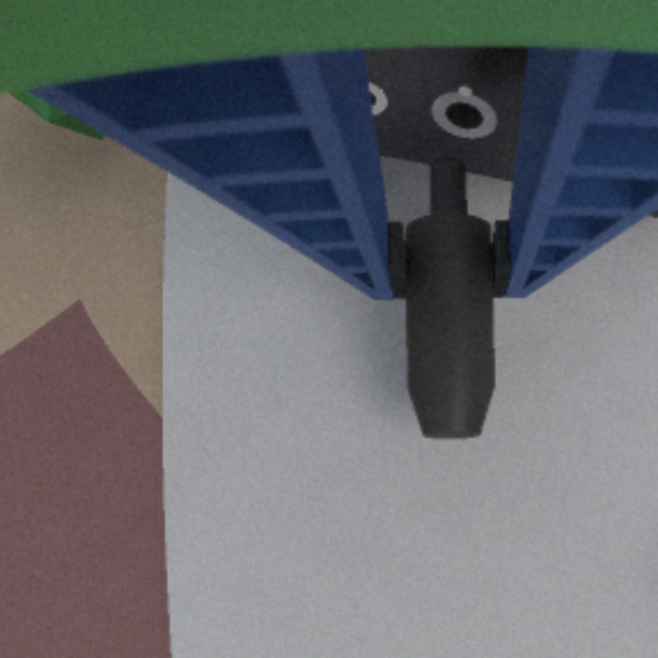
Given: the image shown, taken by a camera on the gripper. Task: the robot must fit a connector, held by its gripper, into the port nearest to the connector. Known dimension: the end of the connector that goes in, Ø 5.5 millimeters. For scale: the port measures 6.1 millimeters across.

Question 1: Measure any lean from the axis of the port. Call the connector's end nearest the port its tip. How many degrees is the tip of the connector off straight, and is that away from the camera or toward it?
11.8°, toward the camera
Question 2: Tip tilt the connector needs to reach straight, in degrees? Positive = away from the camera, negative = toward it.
+11.8°
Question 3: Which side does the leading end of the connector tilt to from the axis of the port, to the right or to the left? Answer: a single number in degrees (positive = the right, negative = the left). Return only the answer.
-17.2
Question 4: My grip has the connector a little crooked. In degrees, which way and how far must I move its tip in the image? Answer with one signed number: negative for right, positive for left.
-17.2°
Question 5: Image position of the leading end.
(447, 162)
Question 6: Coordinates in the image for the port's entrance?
(464, 115)
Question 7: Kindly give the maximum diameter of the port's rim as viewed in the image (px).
39
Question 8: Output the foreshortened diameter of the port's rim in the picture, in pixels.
25
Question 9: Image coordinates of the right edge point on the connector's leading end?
(460, 163)
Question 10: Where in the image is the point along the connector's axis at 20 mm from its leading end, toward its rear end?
(449, 286)
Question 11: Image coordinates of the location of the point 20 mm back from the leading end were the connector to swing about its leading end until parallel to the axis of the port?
(412, 267)
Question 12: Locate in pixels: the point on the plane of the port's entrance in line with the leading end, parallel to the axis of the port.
(464, 115)
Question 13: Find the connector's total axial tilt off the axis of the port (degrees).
20.7
